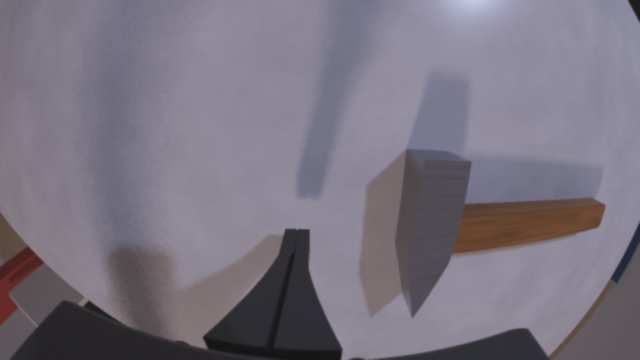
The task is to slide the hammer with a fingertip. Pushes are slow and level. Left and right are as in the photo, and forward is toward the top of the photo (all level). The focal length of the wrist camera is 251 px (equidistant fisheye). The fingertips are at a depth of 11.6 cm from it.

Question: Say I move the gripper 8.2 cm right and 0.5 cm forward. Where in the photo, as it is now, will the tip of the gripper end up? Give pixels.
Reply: (459, 223)

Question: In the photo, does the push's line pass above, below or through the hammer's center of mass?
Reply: Through it

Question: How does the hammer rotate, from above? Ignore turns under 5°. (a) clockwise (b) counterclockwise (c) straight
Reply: c

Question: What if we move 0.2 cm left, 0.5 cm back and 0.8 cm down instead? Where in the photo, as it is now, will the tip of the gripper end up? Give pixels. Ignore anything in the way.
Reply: (296, 238)
